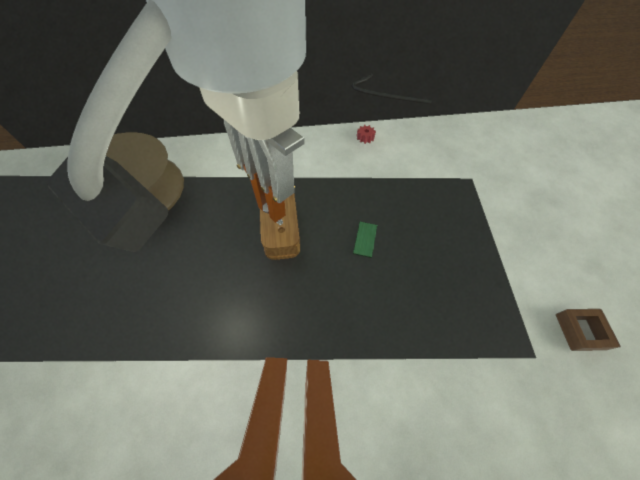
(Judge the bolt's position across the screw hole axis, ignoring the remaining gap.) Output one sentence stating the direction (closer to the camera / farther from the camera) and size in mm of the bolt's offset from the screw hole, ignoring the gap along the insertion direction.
The bolt is 3.6 mm farther from the camera.

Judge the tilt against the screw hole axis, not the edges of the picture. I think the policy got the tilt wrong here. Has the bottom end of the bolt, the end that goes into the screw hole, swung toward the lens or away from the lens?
away

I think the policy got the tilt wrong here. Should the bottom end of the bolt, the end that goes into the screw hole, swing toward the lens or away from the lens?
toward

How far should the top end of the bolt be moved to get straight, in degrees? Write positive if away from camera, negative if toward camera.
+5°

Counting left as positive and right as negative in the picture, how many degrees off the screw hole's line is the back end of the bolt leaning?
17°

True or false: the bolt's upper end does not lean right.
true
